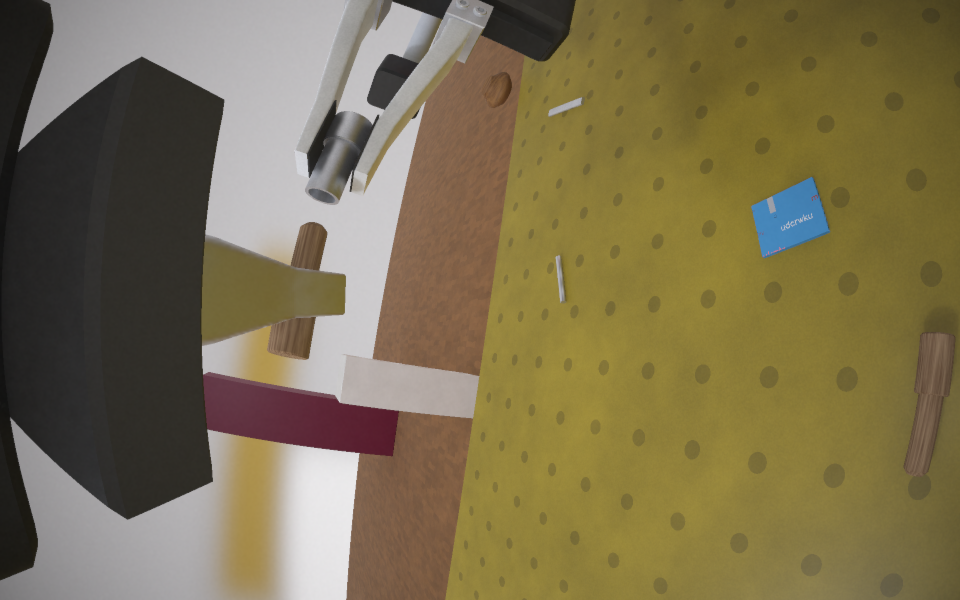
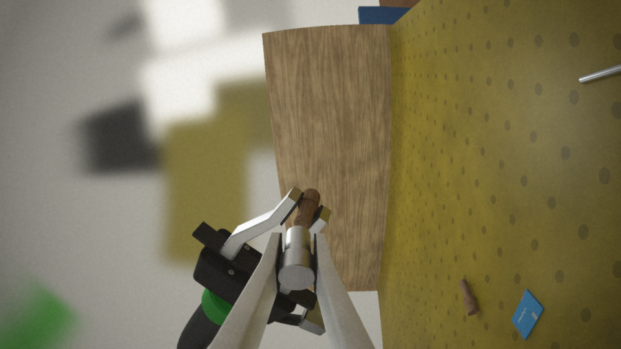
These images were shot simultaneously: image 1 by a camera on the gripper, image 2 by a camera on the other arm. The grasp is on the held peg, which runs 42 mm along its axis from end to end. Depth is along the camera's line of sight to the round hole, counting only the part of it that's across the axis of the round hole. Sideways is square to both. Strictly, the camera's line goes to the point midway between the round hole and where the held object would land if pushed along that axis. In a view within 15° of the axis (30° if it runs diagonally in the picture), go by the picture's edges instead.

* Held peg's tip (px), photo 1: (315, 226)
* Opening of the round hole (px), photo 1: (321, 196)
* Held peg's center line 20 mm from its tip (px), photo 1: (301, 284)
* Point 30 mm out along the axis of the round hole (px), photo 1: (288, 281)
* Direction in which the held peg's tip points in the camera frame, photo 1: [0.09, -0.96, 0.28]
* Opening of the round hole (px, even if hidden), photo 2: (298, 235)
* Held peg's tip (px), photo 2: (302, 224)
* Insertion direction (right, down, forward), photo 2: [0.01, 0.36, -0.93]
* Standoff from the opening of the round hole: 10.3 mm
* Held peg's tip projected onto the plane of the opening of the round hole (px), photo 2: (301, 235)
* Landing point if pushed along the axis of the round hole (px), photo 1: (326, 198)
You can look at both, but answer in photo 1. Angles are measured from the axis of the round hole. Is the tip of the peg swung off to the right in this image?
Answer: No.
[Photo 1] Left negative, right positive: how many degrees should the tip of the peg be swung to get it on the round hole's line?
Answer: 7°
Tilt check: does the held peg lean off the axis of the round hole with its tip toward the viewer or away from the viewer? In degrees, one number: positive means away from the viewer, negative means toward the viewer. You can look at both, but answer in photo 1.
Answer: 6
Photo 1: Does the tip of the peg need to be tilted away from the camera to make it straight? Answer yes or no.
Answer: no
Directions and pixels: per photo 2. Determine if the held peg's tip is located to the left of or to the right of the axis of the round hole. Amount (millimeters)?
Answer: Right, 1.7 mm
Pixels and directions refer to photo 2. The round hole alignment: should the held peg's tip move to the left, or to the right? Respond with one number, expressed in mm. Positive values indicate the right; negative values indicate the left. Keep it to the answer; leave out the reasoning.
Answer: -1.7
